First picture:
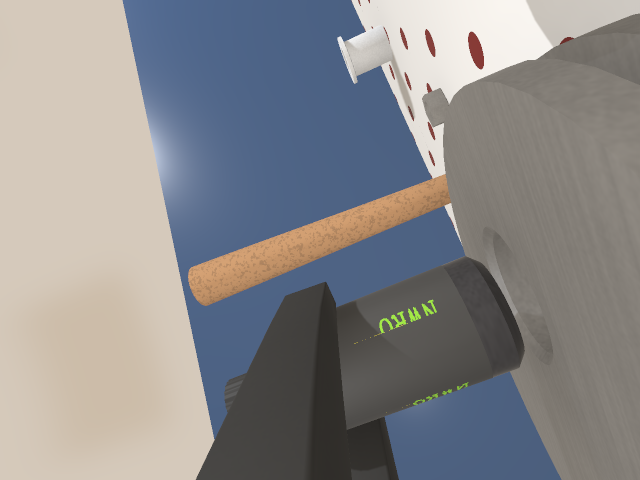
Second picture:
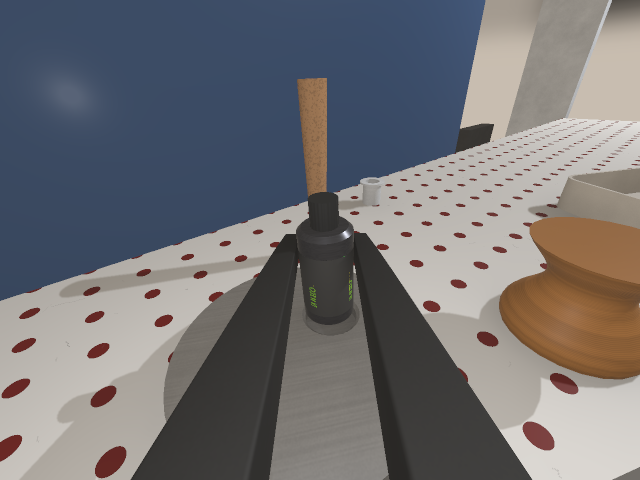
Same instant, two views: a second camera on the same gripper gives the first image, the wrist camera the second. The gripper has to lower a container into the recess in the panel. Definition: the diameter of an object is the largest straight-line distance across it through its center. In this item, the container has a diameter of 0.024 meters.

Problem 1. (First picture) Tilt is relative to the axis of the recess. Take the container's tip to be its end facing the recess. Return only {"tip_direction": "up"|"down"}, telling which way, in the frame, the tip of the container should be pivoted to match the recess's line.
{"tip_direction": "down"}

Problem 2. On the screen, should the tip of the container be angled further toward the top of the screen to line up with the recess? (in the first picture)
No

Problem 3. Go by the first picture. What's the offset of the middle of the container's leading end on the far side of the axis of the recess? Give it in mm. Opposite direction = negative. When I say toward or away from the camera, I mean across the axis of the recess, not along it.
-0.8

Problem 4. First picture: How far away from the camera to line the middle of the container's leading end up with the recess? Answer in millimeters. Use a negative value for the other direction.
+0.8
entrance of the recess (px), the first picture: (513, 293)
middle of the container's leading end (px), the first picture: (498, 306)
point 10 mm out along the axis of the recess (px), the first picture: (466, 310)
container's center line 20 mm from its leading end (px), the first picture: (406, 342)
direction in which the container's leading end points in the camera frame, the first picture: [0.91, -0.39, -0.14]
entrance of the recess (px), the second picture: (330, 312)
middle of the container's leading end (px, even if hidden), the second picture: (329, 309)
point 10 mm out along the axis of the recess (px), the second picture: (330, 297)
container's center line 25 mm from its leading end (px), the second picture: (327, 269)
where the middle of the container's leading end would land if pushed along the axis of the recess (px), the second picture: (329, 314)
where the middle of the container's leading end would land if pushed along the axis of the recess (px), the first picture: (518, 300)

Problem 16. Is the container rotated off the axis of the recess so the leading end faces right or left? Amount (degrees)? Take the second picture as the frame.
1.2° right

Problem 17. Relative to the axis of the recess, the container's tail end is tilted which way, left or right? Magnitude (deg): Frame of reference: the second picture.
1.2° left
